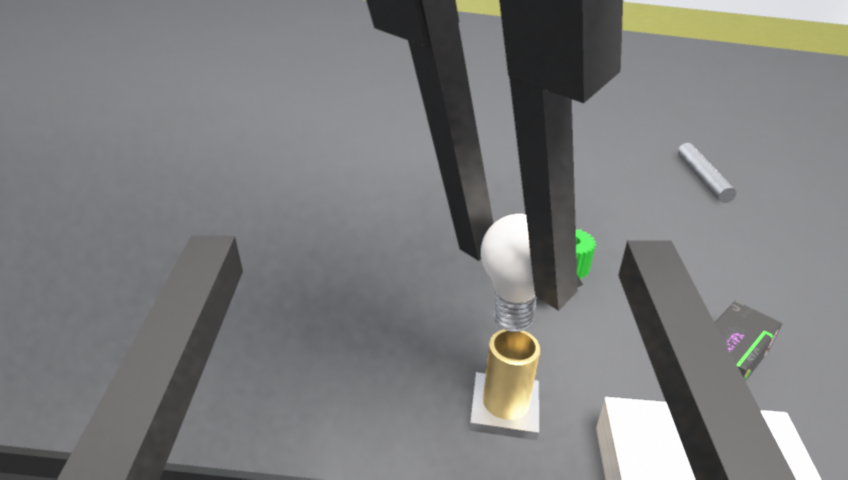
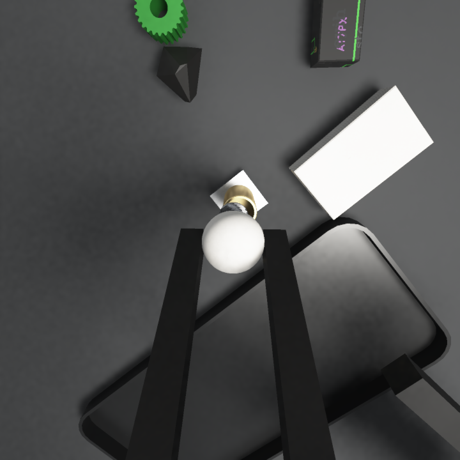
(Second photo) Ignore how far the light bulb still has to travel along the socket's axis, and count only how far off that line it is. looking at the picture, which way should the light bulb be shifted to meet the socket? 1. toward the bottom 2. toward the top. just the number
1

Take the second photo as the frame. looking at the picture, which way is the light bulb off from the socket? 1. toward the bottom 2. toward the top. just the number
2

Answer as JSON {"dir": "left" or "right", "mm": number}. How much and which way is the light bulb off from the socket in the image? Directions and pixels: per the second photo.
{"dir": "left", "mm": 3.0}

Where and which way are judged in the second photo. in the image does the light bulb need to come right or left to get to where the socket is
right

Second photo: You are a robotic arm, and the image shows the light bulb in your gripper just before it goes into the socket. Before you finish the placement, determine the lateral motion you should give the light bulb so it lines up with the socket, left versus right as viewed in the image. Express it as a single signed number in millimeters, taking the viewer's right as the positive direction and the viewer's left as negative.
+3.0 mm

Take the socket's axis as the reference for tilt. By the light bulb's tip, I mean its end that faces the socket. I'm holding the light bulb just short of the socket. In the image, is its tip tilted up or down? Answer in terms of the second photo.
Up

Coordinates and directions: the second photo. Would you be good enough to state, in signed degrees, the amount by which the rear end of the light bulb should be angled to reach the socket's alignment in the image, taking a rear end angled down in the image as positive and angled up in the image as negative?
-5°
